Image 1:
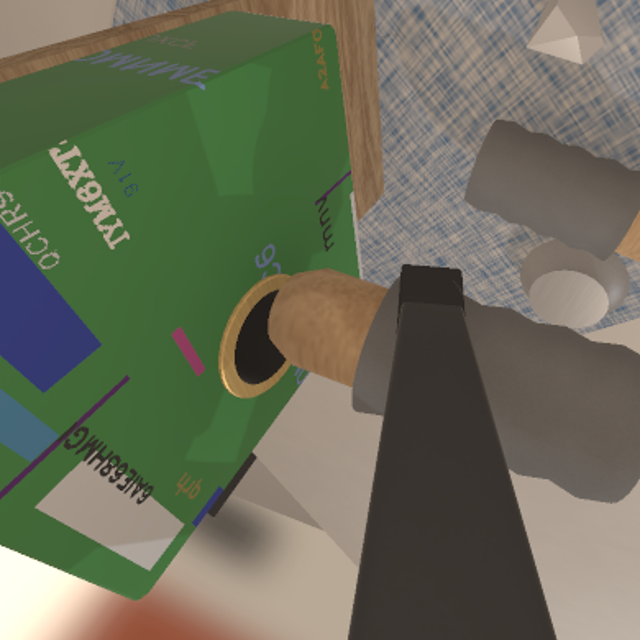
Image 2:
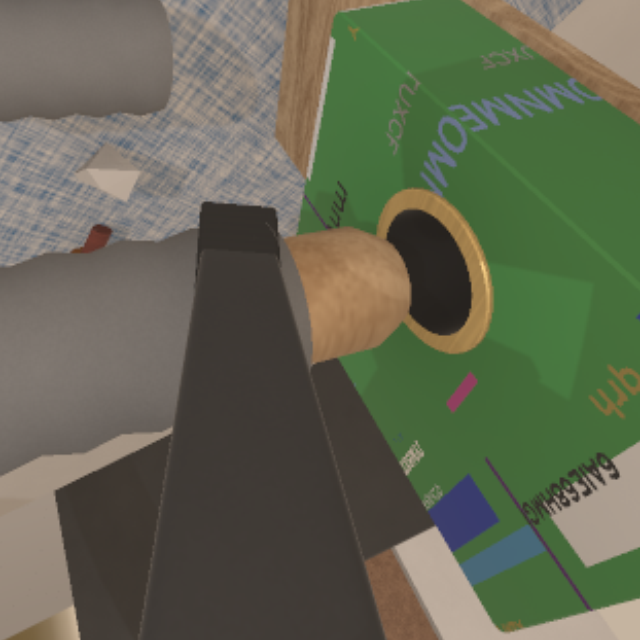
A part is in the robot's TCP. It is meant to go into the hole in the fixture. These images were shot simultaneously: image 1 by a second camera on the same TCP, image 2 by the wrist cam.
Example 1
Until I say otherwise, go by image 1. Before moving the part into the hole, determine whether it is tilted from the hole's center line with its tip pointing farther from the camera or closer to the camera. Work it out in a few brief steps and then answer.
If it were straight, the part would be seen about 59° from end-on
It's seen about 65° from end-on
Its back end leans 65 - 59 = 6° farther from the camera, so its tip points closer to the camera
=> closer
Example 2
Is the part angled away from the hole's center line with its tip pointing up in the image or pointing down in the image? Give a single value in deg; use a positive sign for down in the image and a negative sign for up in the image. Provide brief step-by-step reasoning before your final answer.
Tip at (290, 308)
50 mm back along its center line: (452, 366)
If it were straight, that would be at (451, 363)
The difference has a component of 2.3 px down in the image
At about 3.74 px/mm, that's 2.3 / 3.74 = 0.6 mm
Its back end leans asin(0.6 / 50) = 1° that way, so its tip points up in the image
=> -1
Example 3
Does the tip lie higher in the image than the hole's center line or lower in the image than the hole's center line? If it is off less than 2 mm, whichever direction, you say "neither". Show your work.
Tip at (290, 308), hole at (270, 336)
Gap along the axis ≈ 4.9 mm
Pushed straight in, it lands at (276, 303)
Its miss has a component of 33.1 px up in the image
Scale that way ≈ 3.4 px/mm
Offset = 33.1 / 3.4 = 9.7 mm
=> higher
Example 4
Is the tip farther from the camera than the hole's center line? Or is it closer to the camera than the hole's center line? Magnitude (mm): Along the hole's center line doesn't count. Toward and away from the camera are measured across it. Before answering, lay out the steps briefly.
Image 1: tip at (290, 308), hole at (270, 336)
Image 2: tip at (382, 281), hole at (424, 272)
Let g be the gap along the axis, d the offset away from image 1's camera, and s the offset downward in image 1
s ≈ -9.7 mm
In image 1 it looks 2.0 mm out along the axis: 0.85 g + 0.53 d + 0.02 s = 2.0
In image 2 it looks -1.0 mm across the axis (down is positive): -0.89 d + 0.45 s = -1.0
Solving: g = 4.9 mm, d = -3.8 mm
=> 3.8 mm closer
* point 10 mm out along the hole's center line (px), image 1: (299, 347)
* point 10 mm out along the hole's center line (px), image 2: (386, 284)
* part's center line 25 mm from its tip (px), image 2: (289, 302)
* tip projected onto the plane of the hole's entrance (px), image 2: (399, 276)
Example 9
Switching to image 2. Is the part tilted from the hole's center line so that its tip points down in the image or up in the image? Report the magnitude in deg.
5° down
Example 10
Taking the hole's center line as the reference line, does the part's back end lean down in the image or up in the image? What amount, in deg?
5° up
